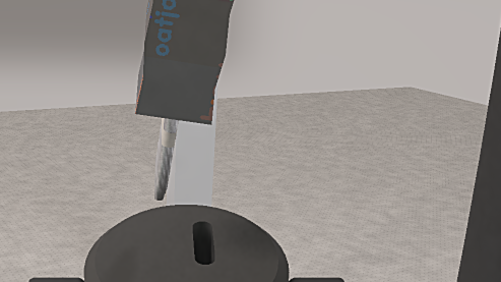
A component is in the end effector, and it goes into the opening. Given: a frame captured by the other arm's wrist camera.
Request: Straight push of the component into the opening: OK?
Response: No. Swing the component's rear end 9° left and 3° towards the camera, pivoting on its tip. Move the component 8.2 mm right and 3.1 mm towards the camera. Then guide it straight in.

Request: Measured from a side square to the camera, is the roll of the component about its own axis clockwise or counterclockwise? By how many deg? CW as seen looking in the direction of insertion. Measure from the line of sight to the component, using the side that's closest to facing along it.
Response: 4° counterclockwise

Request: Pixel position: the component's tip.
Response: [158, 188]

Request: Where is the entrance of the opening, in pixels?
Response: [203, 242]

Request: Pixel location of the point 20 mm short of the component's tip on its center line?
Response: [175, 82]

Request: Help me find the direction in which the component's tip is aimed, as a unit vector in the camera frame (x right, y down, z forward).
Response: [-0.16, 0.78, 0.60]

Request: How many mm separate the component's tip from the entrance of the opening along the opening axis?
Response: 9.8 mm

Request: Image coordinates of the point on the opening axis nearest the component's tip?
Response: [204, 198]

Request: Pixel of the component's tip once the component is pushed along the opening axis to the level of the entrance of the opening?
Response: [160, 232]
